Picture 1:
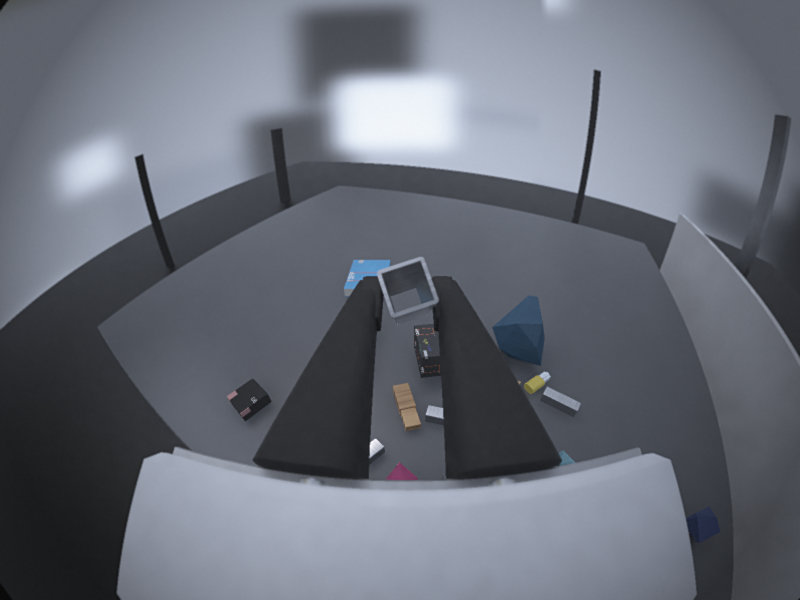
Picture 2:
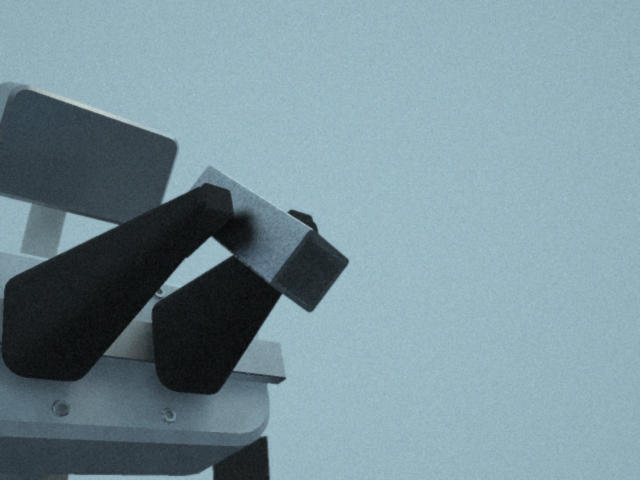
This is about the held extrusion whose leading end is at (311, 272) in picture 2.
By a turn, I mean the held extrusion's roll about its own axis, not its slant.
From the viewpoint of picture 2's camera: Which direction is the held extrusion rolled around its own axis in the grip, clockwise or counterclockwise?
clockwise

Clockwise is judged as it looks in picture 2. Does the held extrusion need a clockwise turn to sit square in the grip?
no

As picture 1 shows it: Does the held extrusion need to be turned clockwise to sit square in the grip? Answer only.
yes
